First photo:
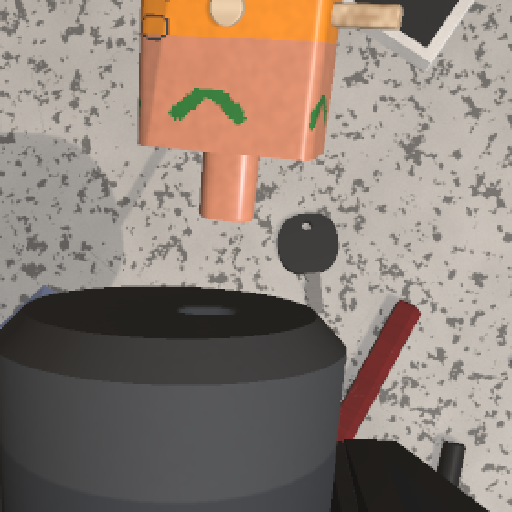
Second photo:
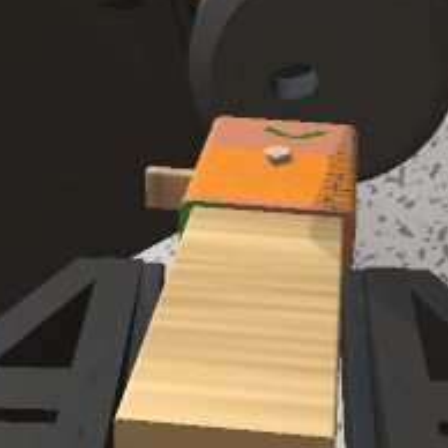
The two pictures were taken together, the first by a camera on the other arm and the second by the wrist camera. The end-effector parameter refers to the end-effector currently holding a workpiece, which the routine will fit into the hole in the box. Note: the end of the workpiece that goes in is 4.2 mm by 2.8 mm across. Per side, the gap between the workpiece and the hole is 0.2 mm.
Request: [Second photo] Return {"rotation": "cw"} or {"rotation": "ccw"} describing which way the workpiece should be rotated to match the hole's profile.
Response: {"rotation": "ccw"}
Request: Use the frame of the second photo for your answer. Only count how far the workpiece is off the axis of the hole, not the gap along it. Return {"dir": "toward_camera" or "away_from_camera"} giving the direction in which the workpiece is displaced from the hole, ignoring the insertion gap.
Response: {"dir": "away_from_camera"}
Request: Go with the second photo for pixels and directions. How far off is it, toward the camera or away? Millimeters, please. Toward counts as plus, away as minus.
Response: -2 mm
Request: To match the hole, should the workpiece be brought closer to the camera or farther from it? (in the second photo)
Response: Closer
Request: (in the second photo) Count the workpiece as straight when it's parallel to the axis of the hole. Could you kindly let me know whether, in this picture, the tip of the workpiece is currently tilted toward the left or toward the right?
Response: The tip is tilted toward the right.
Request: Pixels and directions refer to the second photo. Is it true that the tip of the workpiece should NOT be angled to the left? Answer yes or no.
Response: no
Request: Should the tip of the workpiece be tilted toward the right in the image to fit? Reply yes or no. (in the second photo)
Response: no
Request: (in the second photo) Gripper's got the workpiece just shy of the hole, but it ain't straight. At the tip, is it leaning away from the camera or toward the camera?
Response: Away
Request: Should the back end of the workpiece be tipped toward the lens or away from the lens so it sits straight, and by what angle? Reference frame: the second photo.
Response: Away from the lens, 7°
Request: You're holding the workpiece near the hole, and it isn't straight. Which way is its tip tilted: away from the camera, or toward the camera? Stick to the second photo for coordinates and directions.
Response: away
